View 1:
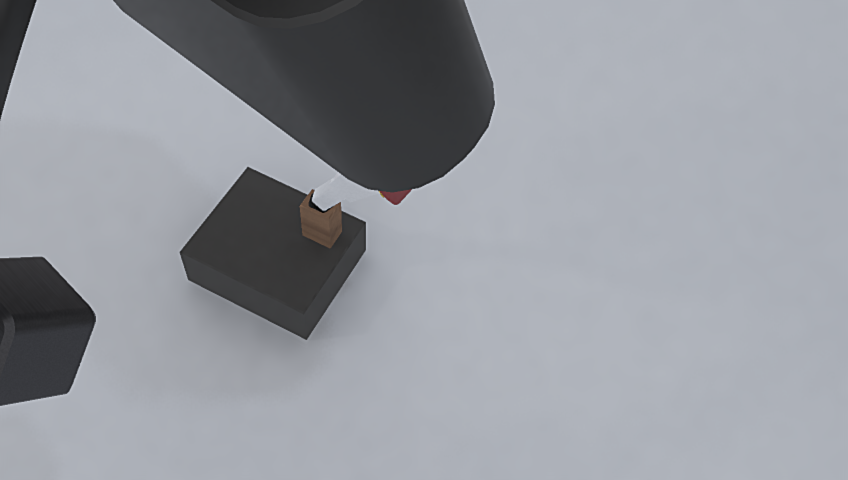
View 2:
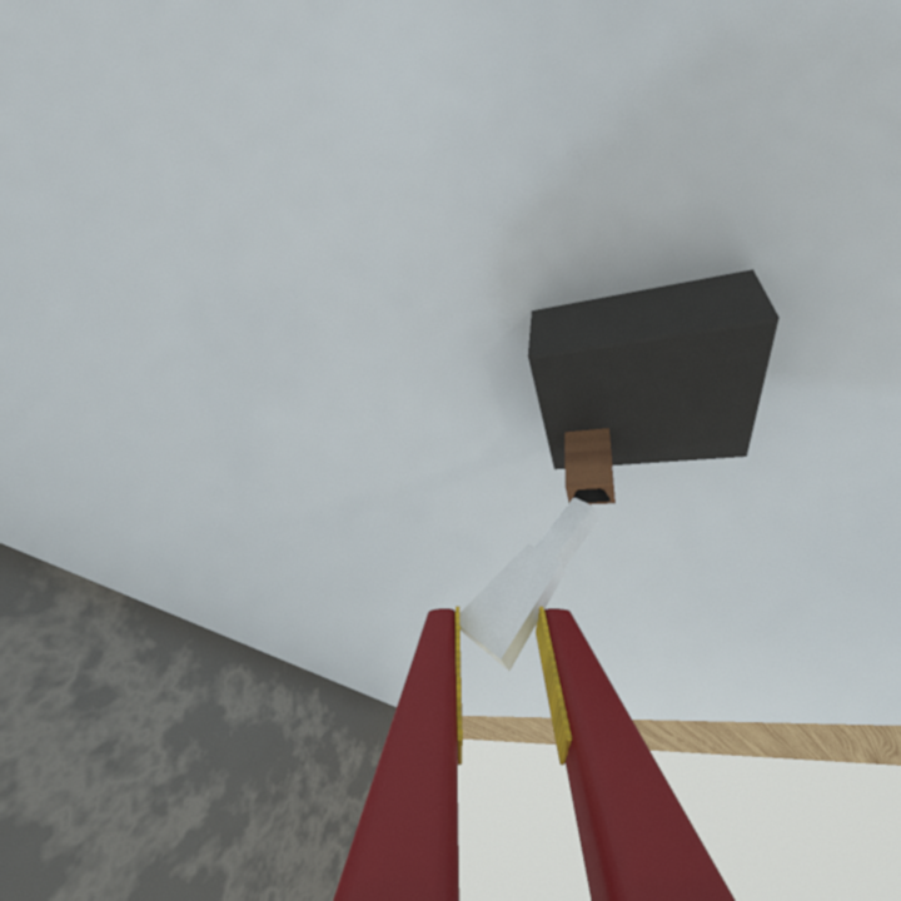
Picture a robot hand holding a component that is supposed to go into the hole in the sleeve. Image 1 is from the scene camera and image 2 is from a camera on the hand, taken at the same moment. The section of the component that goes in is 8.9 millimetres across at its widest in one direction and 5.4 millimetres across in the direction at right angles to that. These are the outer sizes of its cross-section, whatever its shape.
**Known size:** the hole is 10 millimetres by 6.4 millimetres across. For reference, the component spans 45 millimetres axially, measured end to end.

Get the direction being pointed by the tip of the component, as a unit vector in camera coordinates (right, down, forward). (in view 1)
[-0.53, 0.23, 0.81]
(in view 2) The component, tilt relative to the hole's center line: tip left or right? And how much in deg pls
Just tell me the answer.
right, 33°
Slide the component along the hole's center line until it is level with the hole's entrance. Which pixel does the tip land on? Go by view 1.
[321, 208]
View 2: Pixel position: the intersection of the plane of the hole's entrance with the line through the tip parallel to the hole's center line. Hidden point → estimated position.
[584, 492]
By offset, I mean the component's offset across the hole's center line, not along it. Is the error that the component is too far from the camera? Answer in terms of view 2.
No
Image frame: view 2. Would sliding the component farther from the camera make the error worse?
No
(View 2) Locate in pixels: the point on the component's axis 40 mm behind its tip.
[493, 627]
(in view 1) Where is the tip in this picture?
[320, 201]
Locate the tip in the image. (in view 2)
[584, 507]
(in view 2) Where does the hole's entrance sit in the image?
[590, 496]
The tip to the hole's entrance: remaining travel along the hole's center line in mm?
5 mm
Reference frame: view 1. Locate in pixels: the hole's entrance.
[320, 203]
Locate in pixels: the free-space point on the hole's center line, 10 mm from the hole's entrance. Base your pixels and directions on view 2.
[592, 526]
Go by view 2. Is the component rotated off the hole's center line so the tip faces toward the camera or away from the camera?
toward
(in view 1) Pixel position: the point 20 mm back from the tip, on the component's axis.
[345, 186]
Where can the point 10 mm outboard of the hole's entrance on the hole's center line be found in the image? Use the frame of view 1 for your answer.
[319, 188]
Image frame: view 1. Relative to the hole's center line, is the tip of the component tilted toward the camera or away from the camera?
away
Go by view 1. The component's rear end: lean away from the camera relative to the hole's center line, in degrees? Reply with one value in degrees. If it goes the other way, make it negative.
-20
